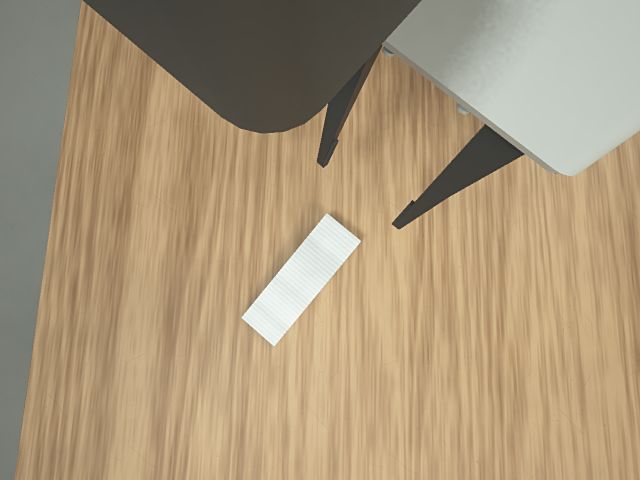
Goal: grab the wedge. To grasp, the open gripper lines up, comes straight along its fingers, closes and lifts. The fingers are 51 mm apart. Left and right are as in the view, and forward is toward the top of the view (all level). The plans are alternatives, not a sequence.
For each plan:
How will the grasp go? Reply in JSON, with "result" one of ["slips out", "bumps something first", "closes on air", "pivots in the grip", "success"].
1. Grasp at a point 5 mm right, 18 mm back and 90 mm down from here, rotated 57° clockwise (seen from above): {"result": "slips out"}
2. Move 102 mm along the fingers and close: {"result": "success"}
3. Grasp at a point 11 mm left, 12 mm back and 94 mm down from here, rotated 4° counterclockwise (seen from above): {"result": "success"}
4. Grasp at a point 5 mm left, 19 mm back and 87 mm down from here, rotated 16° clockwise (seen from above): {"result": "bumps something first"}
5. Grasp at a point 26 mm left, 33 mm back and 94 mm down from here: {"result": "success"}
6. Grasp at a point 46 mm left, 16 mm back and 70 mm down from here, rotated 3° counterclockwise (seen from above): {"result": "closes on air"}
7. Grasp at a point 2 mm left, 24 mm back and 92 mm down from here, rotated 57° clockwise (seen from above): {"result": "slips out"}
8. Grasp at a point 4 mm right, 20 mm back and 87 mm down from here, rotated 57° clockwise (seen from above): {"result": "slips out"}
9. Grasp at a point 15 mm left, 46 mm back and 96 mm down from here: {"result": "bumps something first"}
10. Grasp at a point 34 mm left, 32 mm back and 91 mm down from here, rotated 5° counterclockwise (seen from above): {"result": "success"}
